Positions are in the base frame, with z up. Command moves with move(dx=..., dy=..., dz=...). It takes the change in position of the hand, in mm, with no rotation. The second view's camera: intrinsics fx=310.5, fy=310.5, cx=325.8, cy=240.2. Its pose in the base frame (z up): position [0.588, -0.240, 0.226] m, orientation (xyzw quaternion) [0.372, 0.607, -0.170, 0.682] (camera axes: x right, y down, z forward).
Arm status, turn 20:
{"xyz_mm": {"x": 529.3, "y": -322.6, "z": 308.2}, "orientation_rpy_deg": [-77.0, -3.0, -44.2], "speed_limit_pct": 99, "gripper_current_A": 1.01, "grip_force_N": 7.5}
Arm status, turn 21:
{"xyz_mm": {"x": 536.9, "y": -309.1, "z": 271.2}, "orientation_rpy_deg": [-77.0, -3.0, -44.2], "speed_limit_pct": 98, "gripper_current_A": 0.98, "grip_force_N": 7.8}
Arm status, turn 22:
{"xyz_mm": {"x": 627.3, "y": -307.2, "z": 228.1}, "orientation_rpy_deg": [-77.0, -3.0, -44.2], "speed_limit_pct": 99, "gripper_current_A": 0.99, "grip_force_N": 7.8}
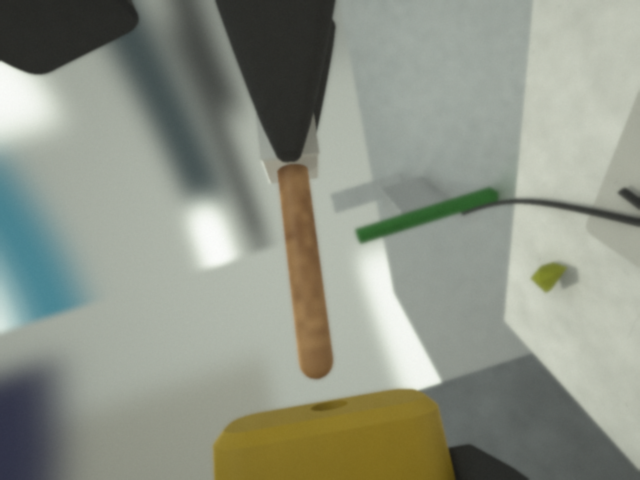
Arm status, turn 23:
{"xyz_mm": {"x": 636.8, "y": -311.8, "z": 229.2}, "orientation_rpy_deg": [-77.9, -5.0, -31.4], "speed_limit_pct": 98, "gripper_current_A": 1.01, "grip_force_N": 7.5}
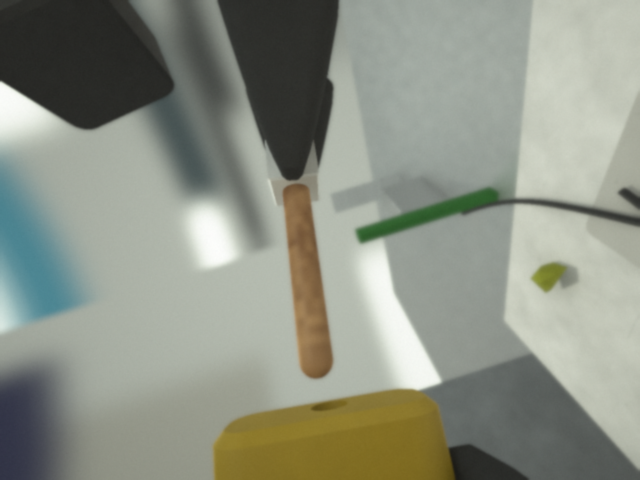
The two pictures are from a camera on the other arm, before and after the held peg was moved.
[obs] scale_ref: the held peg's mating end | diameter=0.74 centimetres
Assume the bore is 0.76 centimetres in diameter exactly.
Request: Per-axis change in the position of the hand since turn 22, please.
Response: {"x": 9.5, "y": -4.6, "z": 1.1}
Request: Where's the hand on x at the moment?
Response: 636.8
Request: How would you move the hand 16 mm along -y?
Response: move(dx=0.0, dy=-16.0, dz=0.0)
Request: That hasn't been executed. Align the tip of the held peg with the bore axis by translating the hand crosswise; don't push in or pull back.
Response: move(dx=-0.2, dy=0.3, dz=-1.5)
